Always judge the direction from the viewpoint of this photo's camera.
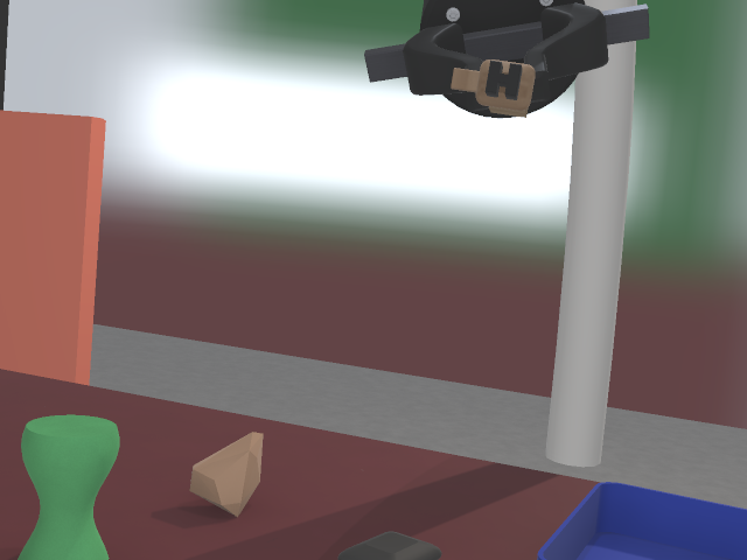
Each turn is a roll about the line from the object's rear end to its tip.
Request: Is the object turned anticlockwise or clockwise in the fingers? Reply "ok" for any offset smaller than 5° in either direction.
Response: Clockwise
